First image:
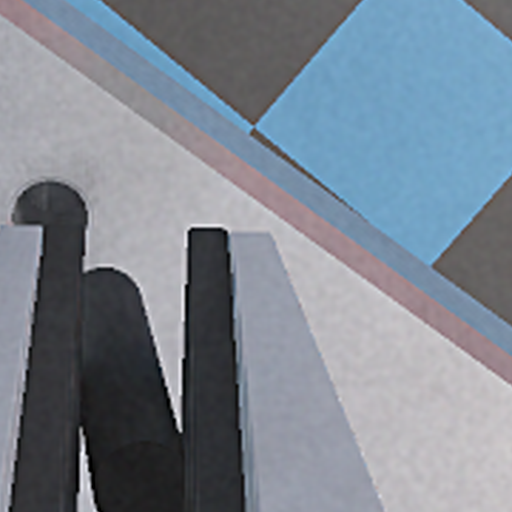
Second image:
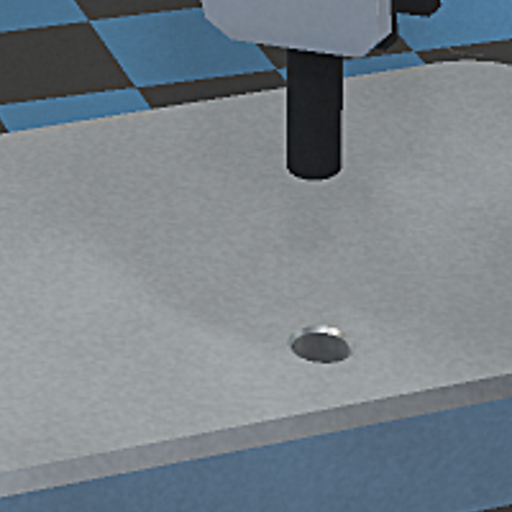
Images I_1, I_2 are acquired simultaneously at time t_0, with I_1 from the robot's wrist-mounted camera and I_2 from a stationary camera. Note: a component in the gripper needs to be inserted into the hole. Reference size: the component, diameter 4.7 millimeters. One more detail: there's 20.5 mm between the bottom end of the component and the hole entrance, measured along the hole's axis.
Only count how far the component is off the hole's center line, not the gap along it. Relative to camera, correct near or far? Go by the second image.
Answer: Far
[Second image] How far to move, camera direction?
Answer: 4 mm away from the camera.
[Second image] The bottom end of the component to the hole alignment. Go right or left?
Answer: right
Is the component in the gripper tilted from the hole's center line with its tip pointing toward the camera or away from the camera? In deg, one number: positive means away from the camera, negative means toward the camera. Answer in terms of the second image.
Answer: 3.9
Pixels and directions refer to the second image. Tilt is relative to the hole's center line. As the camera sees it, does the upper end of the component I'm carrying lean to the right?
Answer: No
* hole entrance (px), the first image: (49, 219)
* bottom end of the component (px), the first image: (102, 305)
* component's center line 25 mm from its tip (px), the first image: (136, 461)
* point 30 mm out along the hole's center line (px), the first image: (24, 352)
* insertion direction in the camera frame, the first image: [-0.05, -0.17, 0.98]
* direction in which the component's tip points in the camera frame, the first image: [-0.14, -0.19, 0.97]
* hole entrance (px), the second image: (321, 344)
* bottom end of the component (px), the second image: (314, 165)
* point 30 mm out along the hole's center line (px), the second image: (345, 49)
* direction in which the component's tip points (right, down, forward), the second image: [0.08, 0.86, 0.51]
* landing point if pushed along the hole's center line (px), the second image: (298, 364)
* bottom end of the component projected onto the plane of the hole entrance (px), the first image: (109, 220)
